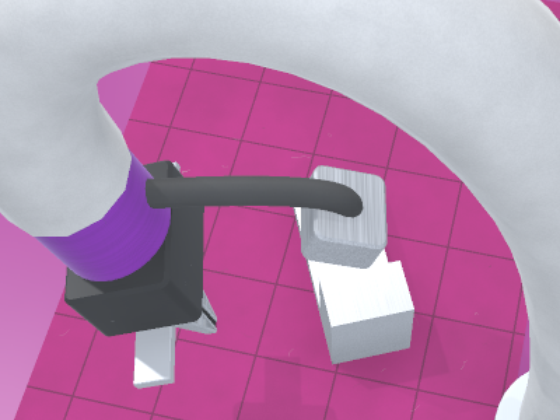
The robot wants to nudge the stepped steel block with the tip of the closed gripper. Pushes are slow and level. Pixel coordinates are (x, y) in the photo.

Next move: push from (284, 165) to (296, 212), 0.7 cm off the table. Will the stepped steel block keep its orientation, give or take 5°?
Yes
